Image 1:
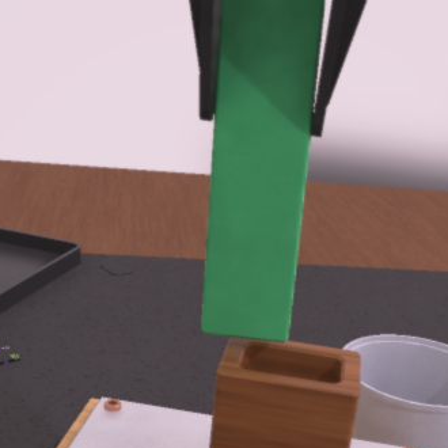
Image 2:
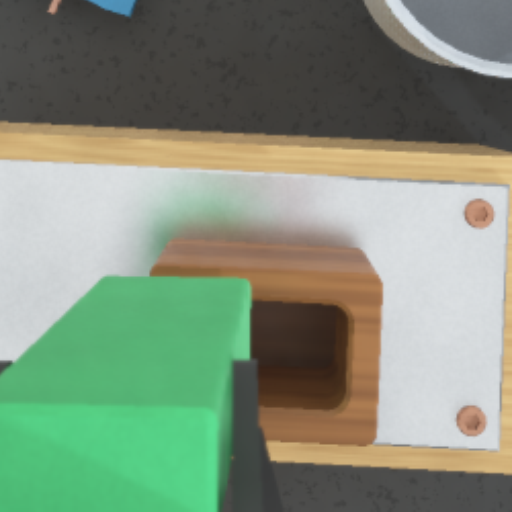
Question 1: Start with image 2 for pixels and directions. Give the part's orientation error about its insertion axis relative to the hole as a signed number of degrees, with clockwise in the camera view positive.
-2°
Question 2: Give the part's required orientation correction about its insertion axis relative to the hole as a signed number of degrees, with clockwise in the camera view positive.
2°
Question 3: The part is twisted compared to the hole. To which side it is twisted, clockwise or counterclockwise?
Counterclockwise
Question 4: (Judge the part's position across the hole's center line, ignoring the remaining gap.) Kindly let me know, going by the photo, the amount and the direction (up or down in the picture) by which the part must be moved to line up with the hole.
Down, 6 mm
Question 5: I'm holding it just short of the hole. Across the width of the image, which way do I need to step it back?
To the right.
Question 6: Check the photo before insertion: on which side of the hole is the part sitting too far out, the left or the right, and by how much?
The left, 13 mm
